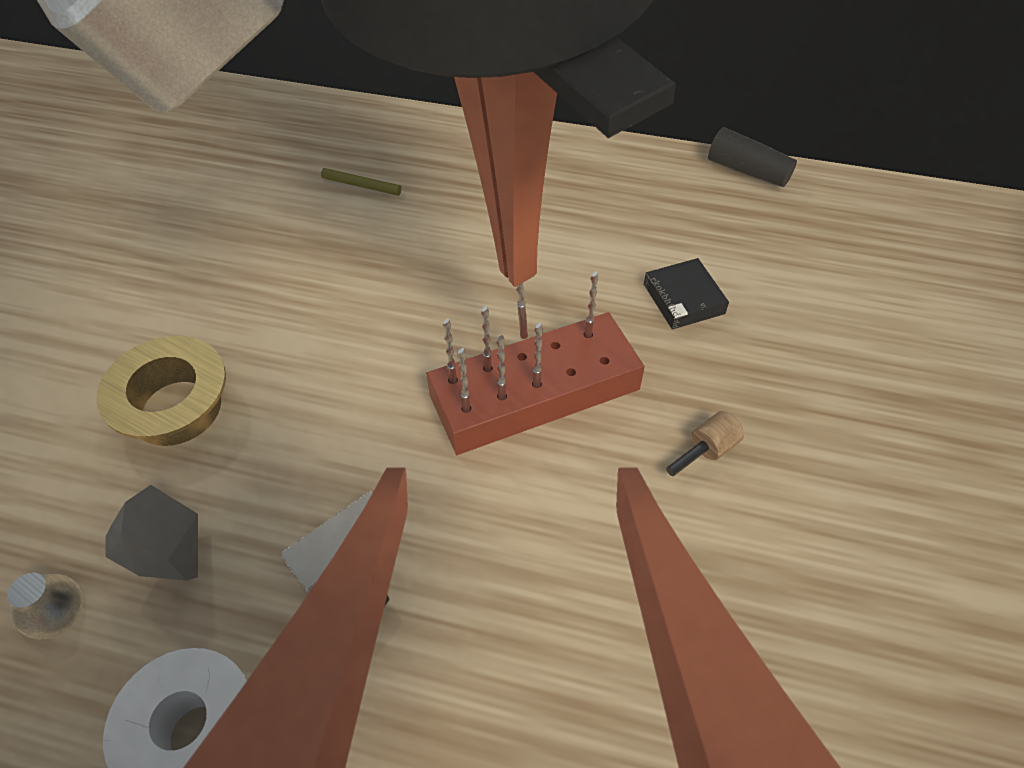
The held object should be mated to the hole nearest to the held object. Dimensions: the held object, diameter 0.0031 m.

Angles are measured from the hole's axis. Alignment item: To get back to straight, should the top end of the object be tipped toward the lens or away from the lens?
The top end should be tipped 5.0° away from the lens.
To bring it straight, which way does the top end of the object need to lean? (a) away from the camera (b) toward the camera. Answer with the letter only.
a
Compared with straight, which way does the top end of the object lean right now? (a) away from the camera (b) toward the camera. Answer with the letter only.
b
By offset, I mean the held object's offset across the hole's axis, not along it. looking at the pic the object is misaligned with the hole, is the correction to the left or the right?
to the left
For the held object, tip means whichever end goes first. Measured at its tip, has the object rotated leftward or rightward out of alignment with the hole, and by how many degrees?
Rightward, 3.1°
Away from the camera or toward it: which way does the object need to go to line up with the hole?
toward
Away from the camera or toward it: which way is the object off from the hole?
away
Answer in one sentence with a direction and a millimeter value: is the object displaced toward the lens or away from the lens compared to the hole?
It is displaced 1.9 mm away from the lens.
